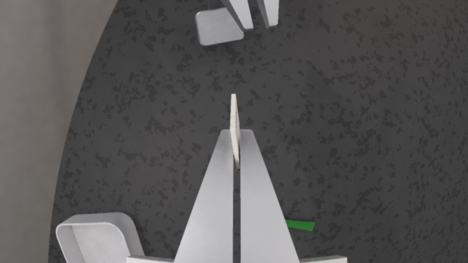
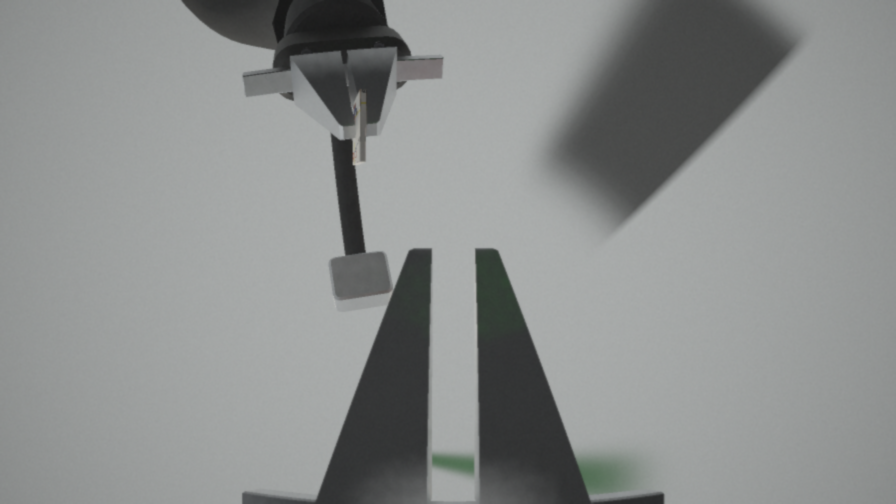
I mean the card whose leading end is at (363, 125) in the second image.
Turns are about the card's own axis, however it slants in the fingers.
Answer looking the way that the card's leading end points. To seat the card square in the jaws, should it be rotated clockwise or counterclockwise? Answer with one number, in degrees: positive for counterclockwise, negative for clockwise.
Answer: -6
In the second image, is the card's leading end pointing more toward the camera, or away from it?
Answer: toward
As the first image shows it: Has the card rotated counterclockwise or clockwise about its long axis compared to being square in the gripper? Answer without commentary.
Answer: counterclockwise
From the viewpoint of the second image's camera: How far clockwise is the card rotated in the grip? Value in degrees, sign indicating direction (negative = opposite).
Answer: 6
